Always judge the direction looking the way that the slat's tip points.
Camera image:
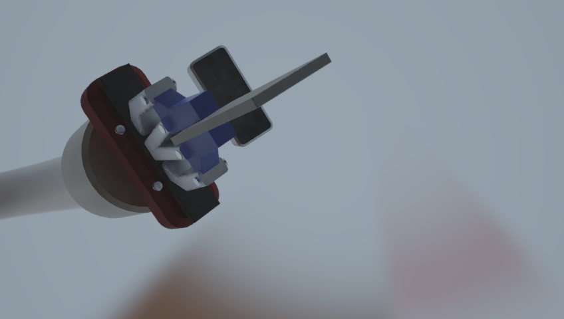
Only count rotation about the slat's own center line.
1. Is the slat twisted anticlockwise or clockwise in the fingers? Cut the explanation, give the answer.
anticlockwise
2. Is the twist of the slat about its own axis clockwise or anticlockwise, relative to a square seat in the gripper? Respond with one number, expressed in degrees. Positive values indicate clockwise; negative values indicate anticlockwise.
-2
